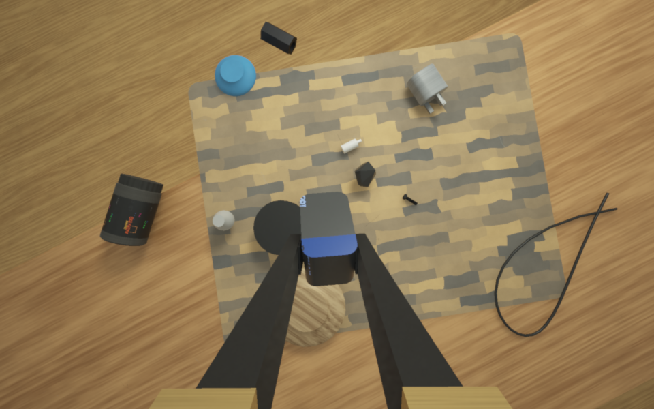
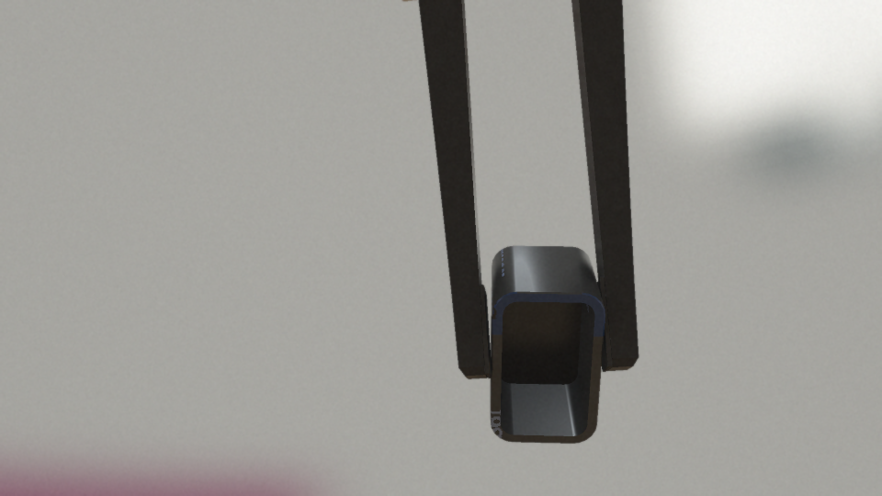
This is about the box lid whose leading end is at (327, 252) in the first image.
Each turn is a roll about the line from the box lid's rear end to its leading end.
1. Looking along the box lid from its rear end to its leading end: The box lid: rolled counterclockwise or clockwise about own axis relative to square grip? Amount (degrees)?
5.1° counterclockwise
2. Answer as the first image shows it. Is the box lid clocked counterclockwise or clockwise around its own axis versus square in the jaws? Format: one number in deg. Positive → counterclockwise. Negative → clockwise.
+5.1
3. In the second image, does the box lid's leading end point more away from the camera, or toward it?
Toward
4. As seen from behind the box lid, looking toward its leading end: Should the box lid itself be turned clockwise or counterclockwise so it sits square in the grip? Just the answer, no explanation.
Clockwise
